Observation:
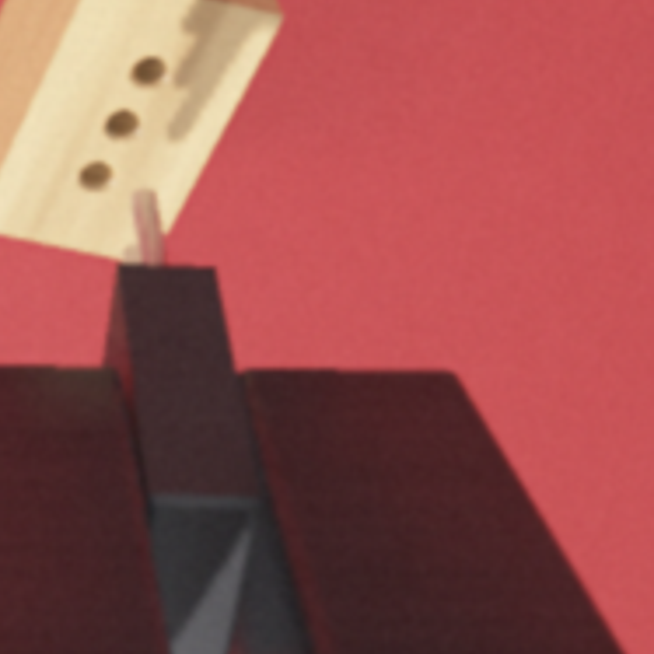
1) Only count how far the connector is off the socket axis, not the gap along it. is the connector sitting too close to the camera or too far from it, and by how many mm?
too far from the camera, 3.5 mm
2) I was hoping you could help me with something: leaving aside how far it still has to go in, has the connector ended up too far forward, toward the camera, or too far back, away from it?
back
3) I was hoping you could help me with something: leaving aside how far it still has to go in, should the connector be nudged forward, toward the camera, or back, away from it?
forward
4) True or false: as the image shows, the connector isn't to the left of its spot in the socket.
False
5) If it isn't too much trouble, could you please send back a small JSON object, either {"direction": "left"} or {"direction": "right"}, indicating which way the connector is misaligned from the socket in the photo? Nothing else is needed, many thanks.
{"direction": "left"}
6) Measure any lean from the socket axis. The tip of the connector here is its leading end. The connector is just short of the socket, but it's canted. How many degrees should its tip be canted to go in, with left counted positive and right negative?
+3°
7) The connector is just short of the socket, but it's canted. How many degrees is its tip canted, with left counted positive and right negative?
-3°
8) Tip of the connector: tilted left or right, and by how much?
Right by 3°
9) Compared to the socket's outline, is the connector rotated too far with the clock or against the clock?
against
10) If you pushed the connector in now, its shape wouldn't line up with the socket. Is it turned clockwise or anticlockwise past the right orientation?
It's turned anticlockwise past it.
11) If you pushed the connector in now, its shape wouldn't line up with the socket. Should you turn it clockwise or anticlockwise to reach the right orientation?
Turn it clockwise.
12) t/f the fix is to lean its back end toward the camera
false
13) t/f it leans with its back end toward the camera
true
